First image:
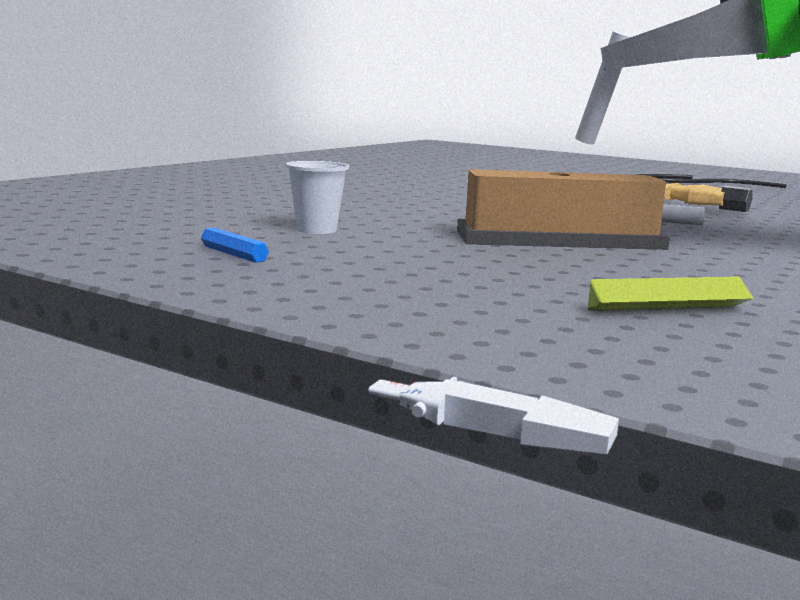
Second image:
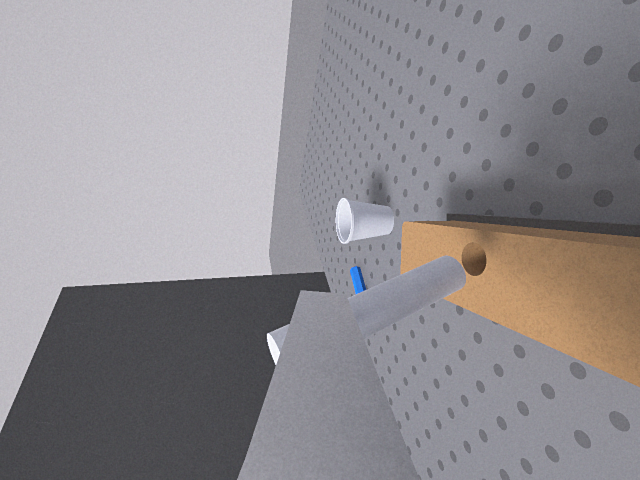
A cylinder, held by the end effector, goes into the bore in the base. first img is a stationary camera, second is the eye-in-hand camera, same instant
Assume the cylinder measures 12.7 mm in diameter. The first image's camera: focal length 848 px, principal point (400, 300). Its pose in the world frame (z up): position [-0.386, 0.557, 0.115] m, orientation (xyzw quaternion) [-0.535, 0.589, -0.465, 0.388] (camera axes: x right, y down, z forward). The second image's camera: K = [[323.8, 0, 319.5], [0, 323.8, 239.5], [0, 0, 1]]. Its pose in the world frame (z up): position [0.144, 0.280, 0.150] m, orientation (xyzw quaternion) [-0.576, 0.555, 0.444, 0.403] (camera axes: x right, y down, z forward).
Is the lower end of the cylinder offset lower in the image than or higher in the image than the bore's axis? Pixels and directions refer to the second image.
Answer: Lower

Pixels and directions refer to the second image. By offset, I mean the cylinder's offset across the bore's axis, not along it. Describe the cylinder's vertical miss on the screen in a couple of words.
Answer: Too far down

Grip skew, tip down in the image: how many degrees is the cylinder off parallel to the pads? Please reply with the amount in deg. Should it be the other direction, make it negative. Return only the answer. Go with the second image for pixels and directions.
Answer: -10

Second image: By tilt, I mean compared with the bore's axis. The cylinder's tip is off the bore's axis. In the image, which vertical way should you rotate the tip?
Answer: Down

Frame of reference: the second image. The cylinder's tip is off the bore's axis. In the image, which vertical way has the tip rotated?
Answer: Up

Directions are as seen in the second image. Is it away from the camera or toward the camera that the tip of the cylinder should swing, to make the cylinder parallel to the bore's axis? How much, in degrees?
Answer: 7 deg toward

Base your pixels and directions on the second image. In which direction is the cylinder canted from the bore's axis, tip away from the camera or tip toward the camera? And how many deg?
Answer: 7 deg away

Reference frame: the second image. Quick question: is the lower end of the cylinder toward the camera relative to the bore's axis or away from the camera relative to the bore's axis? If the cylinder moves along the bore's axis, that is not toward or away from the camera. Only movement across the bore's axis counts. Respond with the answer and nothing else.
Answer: Toward
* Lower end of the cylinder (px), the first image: (584, 140)
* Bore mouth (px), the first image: (559, 174)
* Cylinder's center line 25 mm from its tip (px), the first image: (598, 101)
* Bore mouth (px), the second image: (473, 259)
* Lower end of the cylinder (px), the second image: (450, 272)
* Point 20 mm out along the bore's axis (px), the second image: (430, 261)
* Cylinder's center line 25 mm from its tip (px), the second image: (395, 299)
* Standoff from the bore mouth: 21.5 mm
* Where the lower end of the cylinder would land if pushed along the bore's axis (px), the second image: (500, 269)
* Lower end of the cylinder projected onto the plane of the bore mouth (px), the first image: (581, 175)

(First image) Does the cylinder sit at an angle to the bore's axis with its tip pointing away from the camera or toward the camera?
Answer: Away
